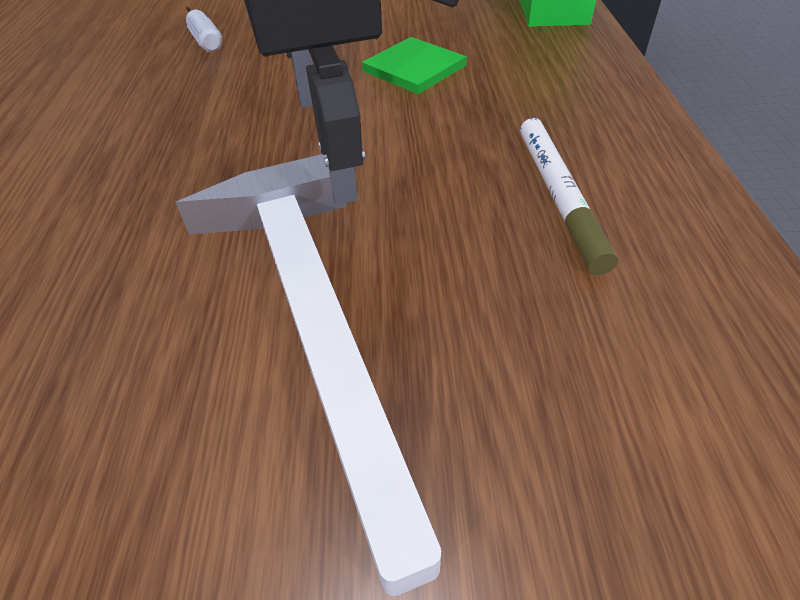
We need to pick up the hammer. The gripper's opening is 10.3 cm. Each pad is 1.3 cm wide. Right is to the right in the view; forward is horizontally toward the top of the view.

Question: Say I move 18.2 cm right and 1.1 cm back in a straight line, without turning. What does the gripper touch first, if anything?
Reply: Nothing
